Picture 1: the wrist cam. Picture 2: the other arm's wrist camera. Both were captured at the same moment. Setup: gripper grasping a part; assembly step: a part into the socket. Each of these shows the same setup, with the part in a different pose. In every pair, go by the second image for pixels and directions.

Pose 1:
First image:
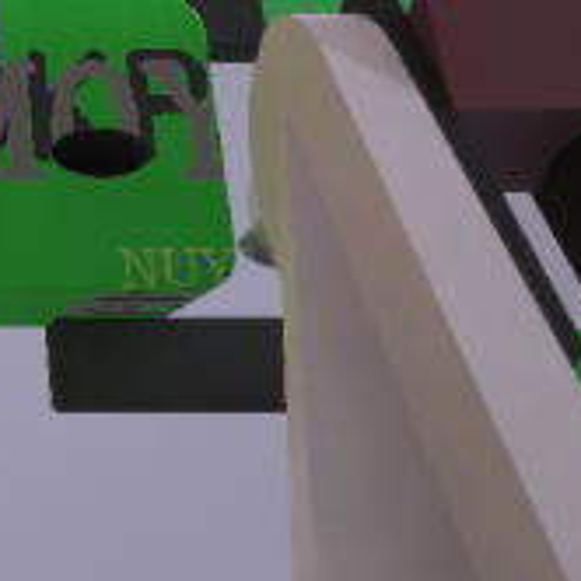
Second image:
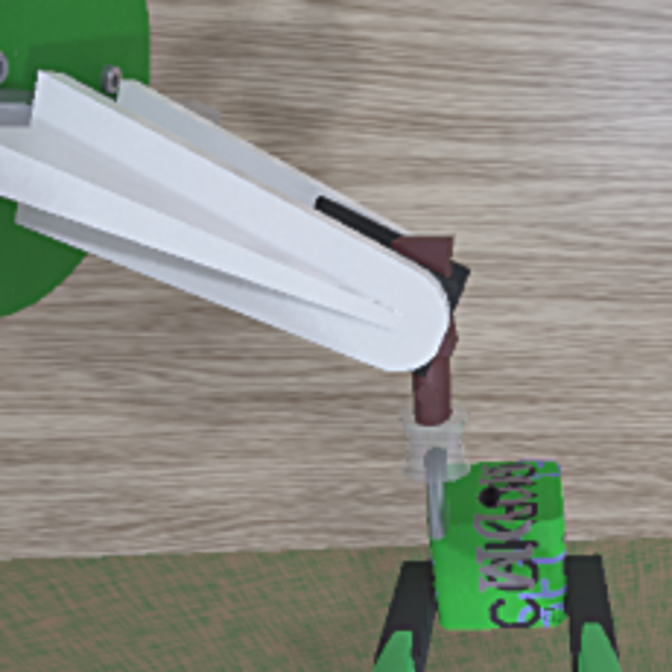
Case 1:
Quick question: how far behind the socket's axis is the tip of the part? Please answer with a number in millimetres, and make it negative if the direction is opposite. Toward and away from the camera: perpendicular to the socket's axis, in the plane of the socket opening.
-16.7
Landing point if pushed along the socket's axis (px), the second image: x=440, y=534
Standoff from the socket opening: 1.4 mm

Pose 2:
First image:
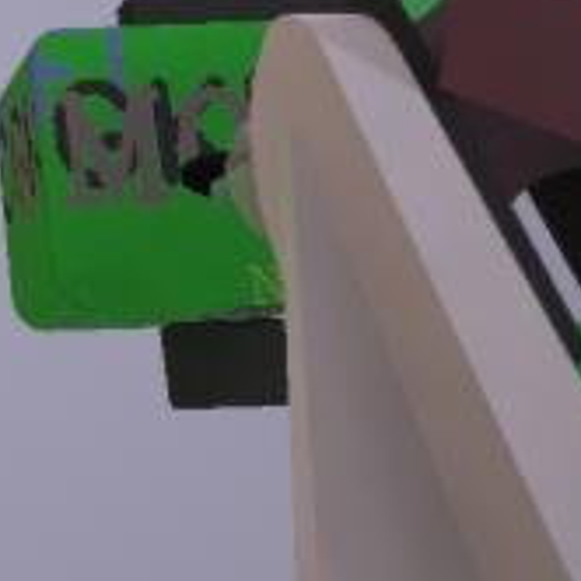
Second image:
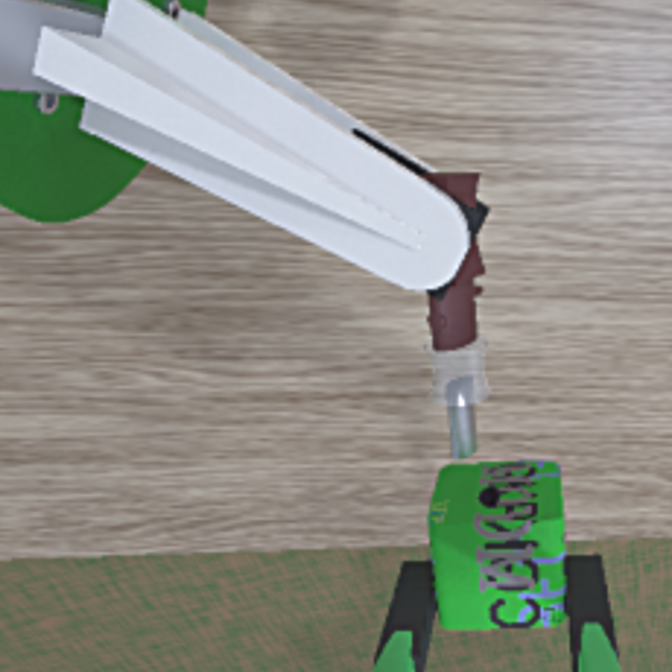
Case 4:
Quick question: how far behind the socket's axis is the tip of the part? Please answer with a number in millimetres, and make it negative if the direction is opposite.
+1.5
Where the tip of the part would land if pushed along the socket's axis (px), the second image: x=469, y=495
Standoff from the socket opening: 11.6 mm

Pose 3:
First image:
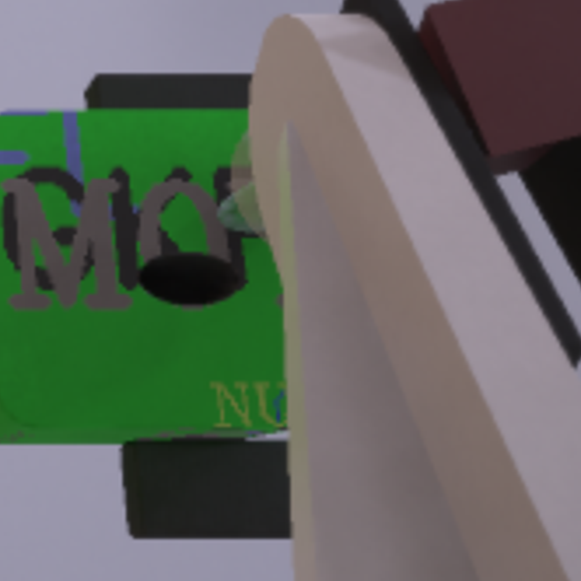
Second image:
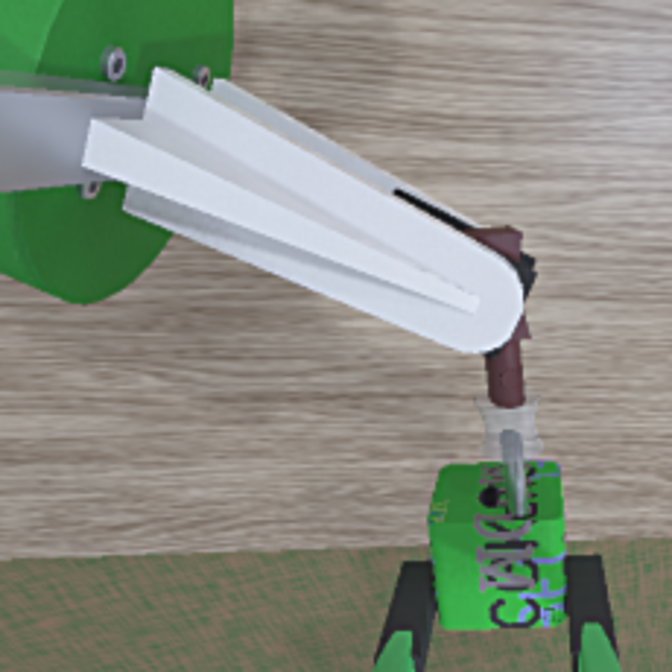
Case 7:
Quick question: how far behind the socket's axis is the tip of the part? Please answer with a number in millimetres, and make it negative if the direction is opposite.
-8.7
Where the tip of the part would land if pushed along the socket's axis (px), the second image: x=517, y=511
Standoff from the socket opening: 1.4 mm

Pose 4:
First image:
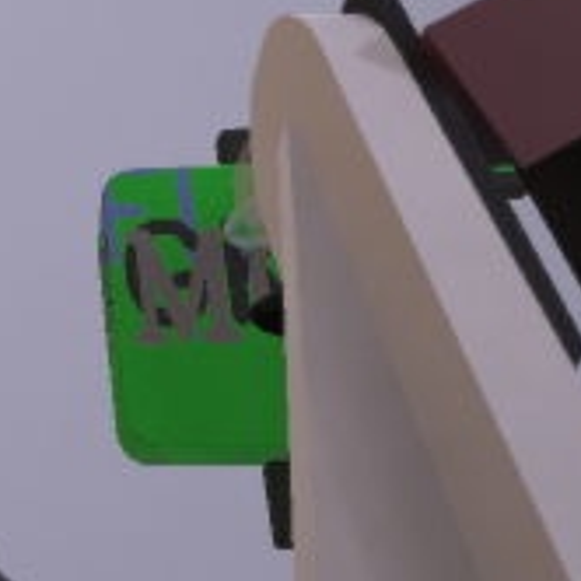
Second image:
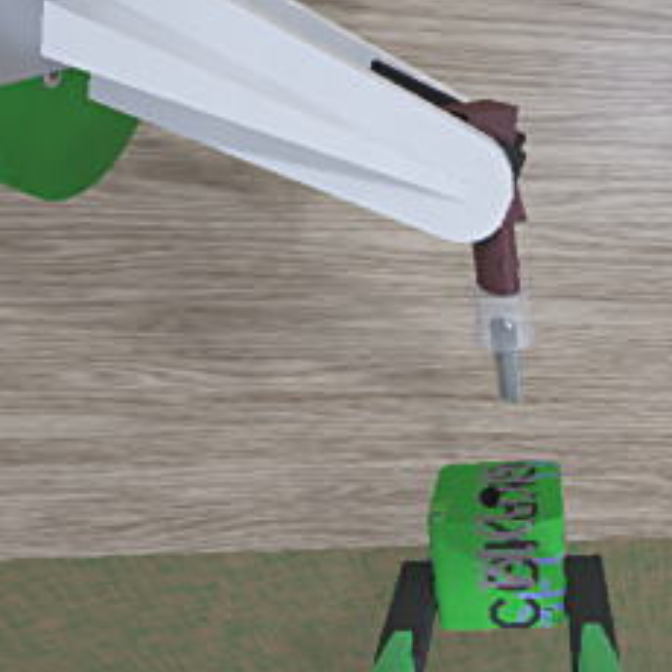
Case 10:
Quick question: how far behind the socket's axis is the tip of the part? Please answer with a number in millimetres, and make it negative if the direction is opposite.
+5.1
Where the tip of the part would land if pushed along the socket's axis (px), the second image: x=515, y=485
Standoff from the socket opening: 24.4 mm
